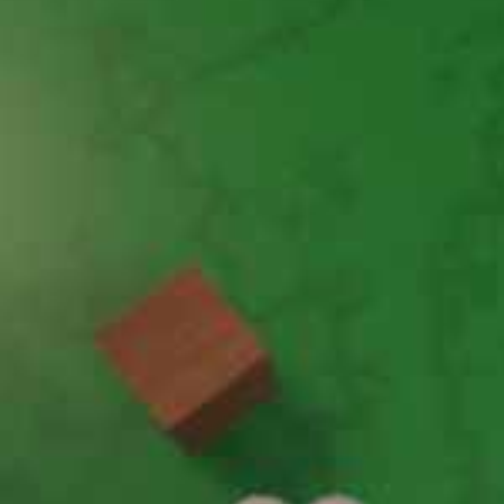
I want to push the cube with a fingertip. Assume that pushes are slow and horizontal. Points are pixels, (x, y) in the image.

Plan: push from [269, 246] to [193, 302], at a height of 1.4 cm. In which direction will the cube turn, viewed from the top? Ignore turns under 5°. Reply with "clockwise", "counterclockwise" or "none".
counterclockwise
